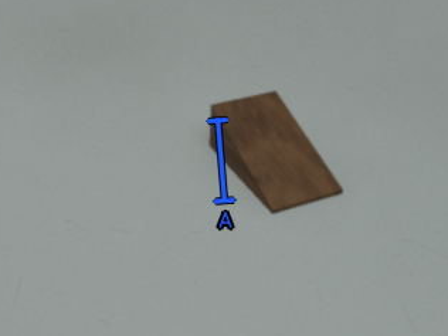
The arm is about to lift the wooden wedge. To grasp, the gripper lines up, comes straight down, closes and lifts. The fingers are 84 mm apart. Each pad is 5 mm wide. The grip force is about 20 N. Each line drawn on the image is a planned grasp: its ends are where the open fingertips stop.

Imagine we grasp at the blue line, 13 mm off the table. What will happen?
It slips out as the fingers close.
